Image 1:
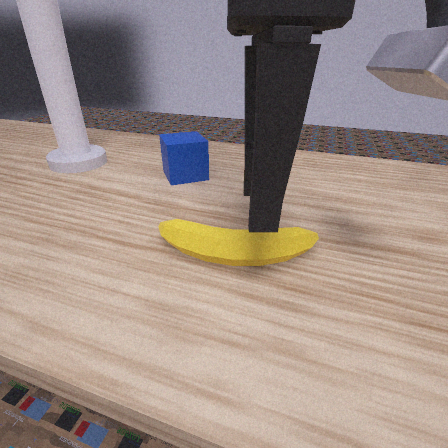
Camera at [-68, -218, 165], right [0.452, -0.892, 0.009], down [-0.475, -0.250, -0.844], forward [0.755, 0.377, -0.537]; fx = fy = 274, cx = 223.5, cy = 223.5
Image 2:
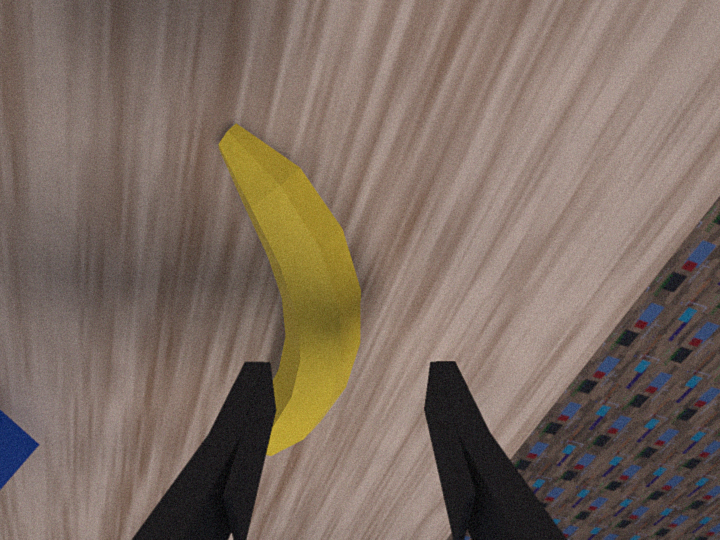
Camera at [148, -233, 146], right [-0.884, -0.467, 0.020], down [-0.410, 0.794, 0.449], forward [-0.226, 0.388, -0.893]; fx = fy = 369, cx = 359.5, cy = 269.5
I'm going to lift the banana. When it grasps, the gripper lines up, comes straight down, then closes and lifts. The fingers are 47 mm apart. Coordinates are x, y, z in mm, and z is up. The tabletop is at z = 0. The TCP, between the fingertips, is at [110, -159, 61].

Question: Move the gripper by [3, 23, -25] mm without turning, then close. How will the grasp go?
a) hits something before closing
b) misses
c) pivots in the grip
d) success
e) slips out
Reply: b

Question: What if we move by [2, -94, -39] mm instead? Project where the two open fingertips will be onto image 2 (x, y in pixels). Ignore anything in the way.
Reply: [411, 78] and [565, 80]
